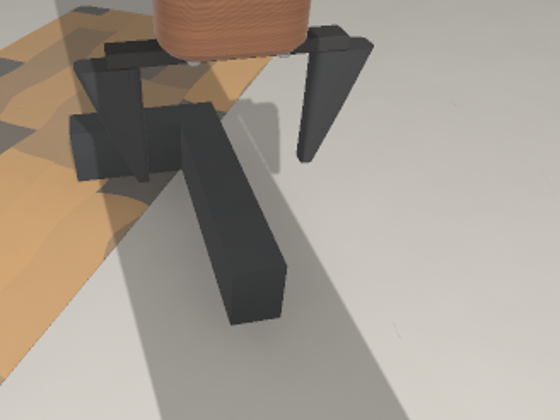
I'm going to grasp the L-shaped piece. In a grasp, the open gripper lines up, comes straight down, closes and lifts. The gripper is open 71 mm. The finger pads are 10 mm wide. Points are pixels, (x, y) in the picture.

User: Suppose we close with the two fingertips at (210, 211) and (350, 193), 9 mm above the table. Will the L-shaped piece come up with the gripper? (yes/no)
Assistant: no
